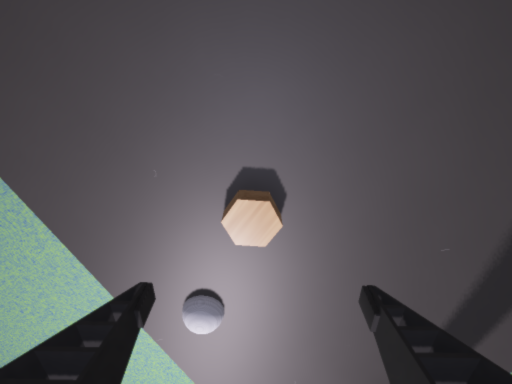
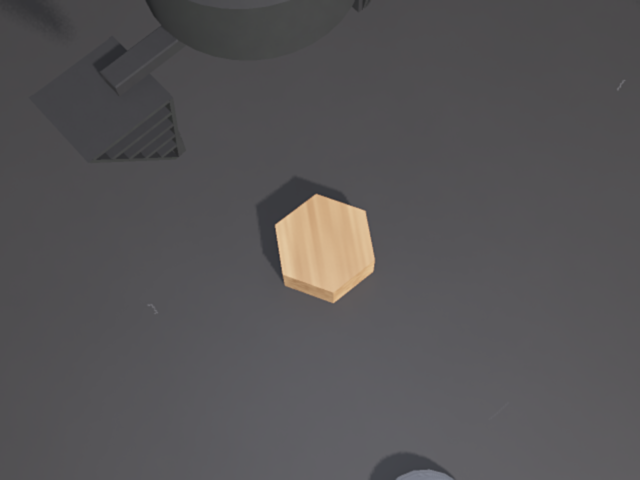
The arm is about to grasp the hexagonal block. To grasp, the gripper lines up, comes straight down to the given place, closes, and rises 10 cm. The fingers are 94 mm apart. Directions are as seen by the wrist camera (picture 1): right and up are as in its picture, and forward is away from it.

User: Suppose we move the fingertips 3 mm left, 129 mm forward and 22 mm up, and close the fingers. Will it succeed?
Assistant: Yes

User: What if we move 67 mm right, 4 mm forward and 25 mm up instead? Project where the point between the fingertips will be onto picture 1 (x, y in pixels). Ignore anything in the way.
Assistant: (399, 237)

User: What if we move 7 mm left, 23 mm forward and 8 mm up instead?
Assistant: (244, 262)

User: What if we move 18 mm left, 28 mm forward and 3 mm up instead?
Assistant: (224, 268)

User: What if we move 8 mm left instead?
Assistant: (239, 291)
